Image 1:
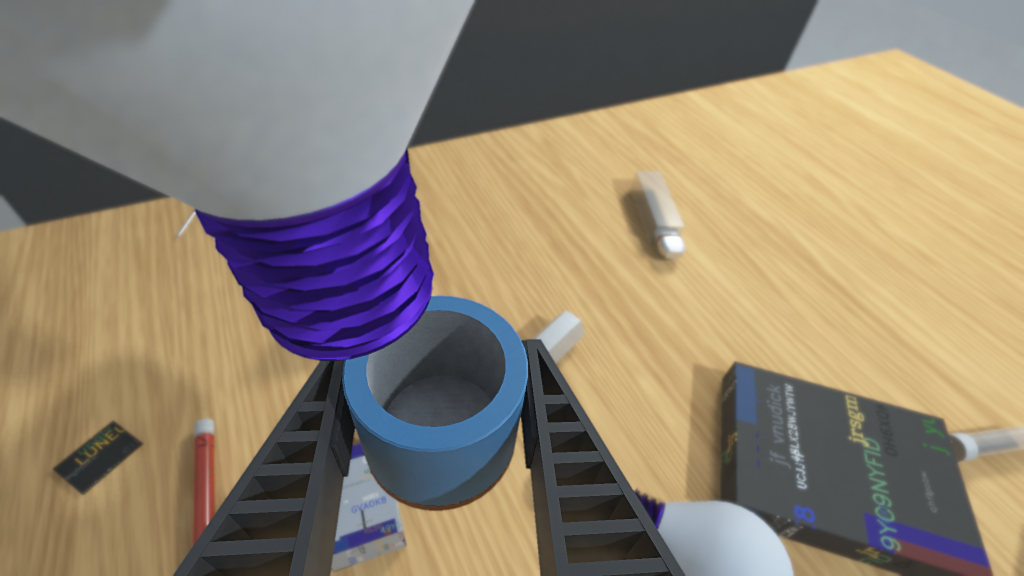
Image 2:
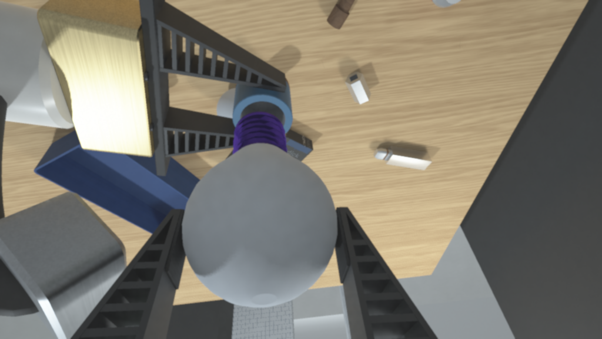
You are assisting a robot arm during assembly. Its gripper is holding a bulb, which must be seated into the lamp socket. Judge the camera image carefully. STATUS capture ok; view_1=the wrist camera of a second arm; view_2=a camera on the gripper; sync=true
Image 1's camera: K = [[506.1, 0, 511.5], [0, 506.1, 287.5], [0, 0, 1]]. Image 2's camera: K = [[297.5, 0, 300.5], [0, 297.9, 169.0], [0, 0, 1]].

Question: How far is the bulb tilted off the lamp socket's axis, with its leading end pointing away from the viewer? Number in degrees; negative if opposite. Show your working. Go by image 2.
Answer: If it were straight, the bulb would be seen about 42° from end-on
It's seen about 36° from end-on
Its rear end leans 42 - 36 = 6° toward the viewer, so its leading end points away from the viewer
Answer: 6
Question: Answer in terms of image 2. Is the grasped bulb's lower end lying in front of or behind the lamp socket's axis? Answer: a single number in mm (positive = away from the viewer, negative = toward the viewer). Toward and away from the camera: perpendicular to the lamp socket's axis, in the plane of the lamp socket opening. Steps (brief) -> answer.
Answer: Image 2: leading end at (260, 131), lamp socket at (262, 119)
Image 1: leading end at (351, 295), lamp socket at (437, 363)
Let g be the gap along the axis, d the offset away from image 2's camera, and s the offset to the right in image 2
s ≈ -1.6 mm
In image 2 it looks 6.0 mm out along the axis: 0.63 g + 0.77 d + 0.01 s = 6.0
In image 1 it looks -12.3 mm across the axis (right is positive): 0.99 d - 0.1 s = -12.3
Solving: g = 24.9 mm, d = -12.6 mm
Answer: -12.6
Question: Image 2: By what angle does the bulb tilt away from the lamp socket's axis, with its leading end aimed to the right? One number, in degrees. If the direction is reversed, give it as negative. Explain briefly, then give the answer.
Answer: Leading end at (260, 131)
50 mm back along its center line: (261, 206)
If it were straight, that would be at (258, 213)
The difference has a component of 3.1 px to the right
At about 2.51 px/mm, that's 3.1 / 2.51 = 1.2 mm
Its rear end leans asin(1.2 / 50) = 1° that way, so its leading end points to the left
Answer: -1
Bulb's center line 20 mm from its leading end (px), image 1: (310, 189)
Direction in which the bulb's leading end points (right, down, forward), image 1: [0.02, 0.67, 0.74]
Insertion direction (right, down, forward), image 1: [-0.08, 0.67, 0.74]
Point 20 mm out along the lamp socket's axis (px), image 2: (262, 142)
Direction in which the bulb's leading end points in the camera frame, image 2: [-0.11, -0.69, 0.72]
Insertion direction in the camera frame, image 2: [-0.08, -0.75, 0.65]
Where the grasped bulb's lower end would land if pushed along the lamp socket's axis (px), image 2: (260, 102)
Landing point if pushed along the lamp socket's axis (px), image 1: (372, 381)
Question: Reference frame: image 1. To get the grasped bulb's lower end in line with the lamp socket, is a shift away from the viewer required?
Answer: Yes
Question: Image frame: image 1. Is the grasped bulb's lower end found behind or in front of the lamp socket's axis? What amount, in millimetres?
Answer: 1.5 mm in front
